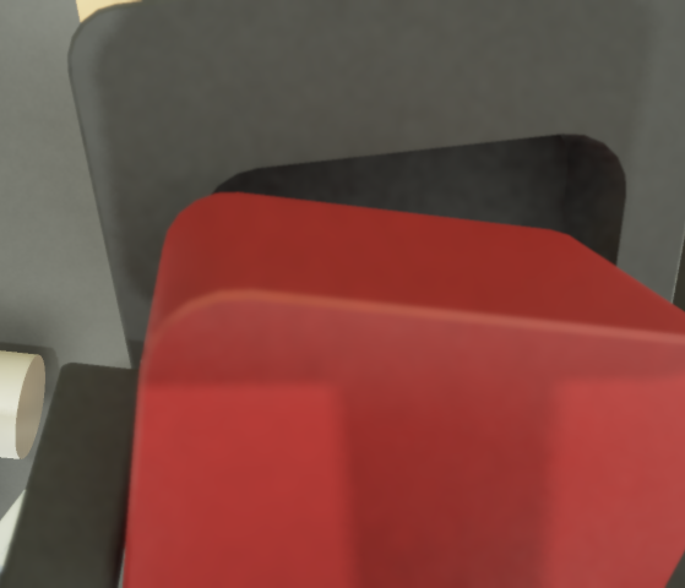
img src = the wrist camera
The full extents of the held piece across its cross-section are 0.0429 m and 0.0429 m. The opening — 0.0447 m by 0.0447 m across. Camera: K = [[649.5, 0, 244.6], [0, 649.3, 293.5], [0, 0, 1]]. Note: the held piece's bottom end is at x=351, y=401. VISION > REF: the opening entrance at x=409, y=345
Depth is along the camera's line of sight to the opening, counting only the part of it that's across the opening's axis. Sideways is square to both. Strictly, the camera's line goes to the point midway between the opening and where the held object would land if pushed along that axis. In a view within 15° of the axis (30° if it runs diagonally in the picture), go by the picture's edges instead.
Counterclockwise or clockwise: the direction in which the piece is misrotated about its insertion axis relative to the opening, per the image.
clockwise
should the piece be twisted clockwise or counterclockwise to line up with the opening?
counterclockwise
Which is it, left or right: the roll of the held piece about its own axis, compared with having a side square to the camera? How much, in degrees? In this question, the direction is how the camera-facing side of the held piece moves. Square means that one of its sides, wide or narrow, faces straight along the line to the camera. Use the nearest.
Right, 27.6°
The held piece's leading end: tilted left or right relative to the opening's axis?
Left
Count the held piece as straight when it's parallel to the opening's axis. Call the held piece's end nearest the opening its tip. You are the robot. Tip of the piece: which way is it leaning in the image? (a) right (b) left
b
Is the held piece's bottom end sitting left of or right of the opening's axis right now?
Left
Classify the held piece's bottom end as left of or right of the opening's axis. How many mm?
Left, 8 mm
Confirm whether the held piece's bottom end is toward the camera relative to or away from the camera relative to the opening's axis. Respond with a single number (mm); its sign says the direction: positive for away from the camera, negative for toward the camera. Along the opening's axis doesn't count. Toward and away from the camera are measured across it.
0
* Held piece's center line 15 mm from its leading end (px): x=385, y=498
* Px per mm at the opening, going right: 8.9
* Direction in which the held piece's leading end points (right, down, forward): [-0.05, -0.42, 0.91]
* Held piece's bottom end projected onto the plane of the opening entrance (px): x=342, y=370
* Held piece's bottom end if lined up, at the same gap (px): x=423, y=374
